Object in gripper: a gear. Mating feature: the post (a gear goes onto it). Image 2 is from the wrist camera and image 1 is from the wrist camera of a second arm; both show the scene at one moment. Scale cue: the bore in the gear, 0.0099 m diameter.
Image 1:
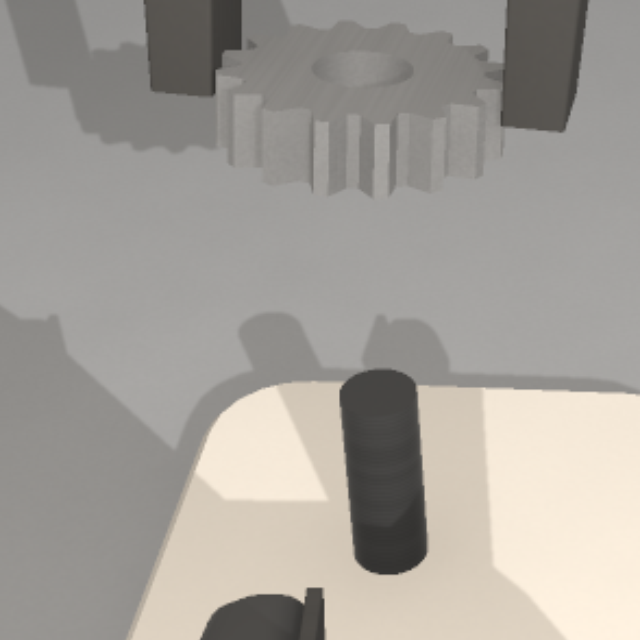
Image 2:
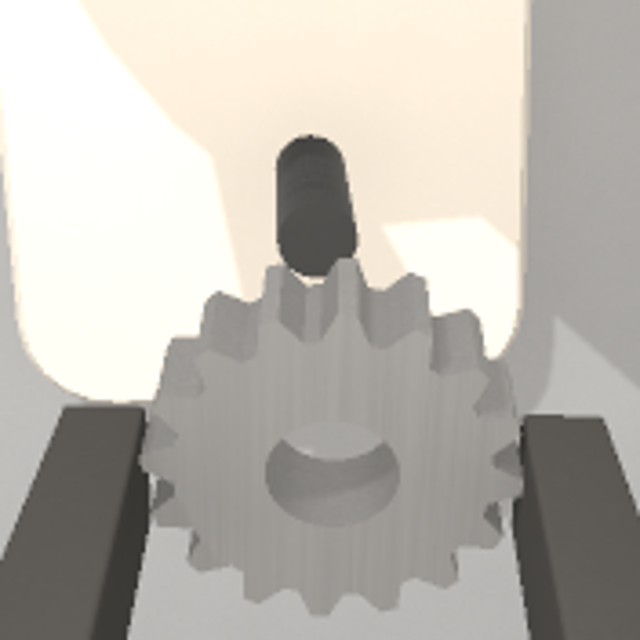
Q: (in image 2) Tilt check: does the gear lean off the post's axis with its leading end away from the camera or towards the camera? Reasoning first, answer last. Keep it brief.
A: Leading end at (333, 410)
10 mm back along its center line: (331, 501)
If it were straight, that would be at (341, 484)
The difference has a component of 16.5 px away from the camera
At about 12.24 px/mm, that's 16.5 / 12.24 = 1.3 mm
Its tail end leans asin(1.3 / 10) = 7° that way, so its leading end points towards the camera
Answer: towards

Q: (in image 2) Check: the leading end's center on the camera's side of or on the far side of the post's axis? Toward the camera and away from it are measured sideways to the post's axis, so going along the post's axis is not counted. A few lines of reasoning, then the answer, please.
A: Image 2: leading end at (333, 410), post at (317, 240)
Image 1: leading end at (361, 139), post at (378, 392)
Let g be the gap along the axis, d the offset away from image 2's camera, and s the offset to the right in image 2
s ≈ -0.1 mm
In image 2 it looks 13.2 mm out along the axis: 0.39 g + 0.92 d = 13.2
In image 1 it looks 24.5 mm out along the axis: 0.8 g + 0.6 d + 0.09 s = 24.5
Solving: g = 29.1 mm, d = 2.0 mm
Answer: far side

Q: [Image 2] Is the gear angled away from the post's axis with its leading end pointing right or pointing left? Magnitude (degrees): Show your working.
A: Leading end at (333, 410)
10 mm back along its center line: (331, 501)
If it were straight, that would be at (341, 484)
The difference has a component of 10.9 px left
At about 14.12 px/mm, that's 10.9 / 14.12 = 0.8 mm
Its tail end leans asin(0.8 / 10) = 5° that way, so its leading end points right
Answer: right, 5°
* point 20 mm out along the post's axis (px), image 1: (364, 230)
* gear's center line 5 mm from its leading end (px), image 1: (362, 91)
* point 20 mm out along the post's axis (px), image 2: (327, 333)
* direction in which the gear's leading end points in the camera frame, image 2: [0.01, -0.42, 0.91]
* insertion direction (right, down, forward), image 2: [-0.05, -0.28, 0.96]
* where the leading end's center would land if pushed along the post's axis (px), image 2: (318, 257)
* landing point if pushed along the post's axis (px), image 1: (380, 382)

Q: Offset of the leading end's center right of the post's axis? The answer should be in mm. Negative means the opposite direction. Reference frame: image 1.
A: 0.4

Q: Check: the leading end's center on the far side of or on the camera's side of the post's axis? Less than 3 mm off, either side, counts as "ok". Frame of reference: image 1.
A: ok

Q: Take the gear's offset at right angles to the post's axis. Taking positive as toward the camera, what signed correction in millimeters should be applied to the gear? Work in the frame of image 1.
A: +1.7 mm
